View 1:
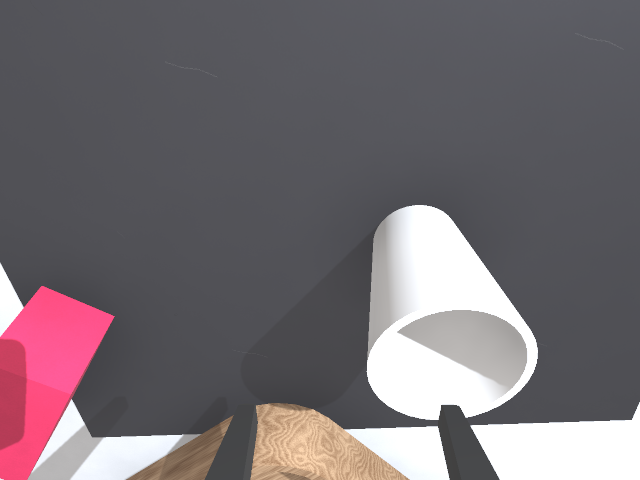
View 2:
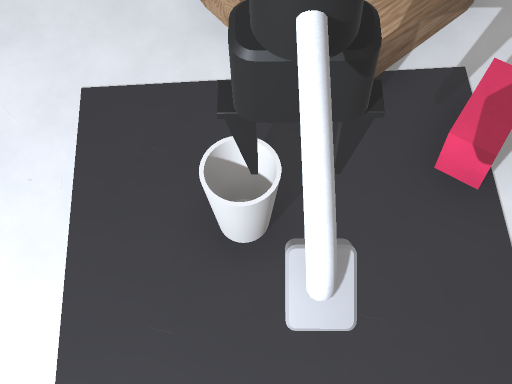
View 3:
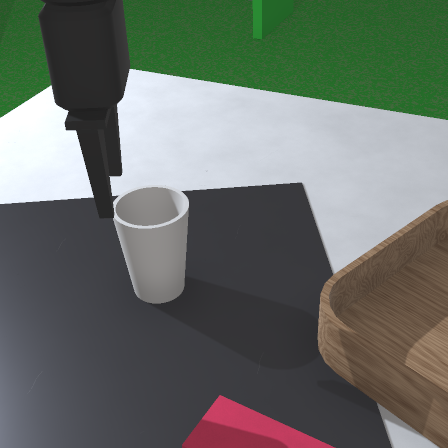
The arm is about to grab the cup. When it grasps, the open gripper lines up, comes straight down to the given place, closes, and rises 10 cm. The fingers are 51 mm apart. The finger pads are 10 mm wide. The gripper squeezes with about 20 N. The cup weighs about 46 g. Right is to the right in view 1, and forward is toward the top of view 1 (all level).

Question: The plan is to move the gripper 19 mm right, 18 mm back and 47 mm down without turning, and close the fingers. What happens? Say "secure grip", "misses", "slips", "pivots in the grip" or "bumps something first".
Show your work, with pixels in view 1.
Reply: Open fingertips: [324, 341] and [458, 341]
Their height above the table: 74 mm
Way in: clear.
The fingers overlap it by 10 mm from their tips.
Width at the pads: 4 mm
Once gripped, the pads press on it about 10° from head-on.
Weight: about 46 g
Center of mass: [429, 291], 28 mm horizontally from the middle of where it's gripped
The pads can hold that.
Answer: secure grip
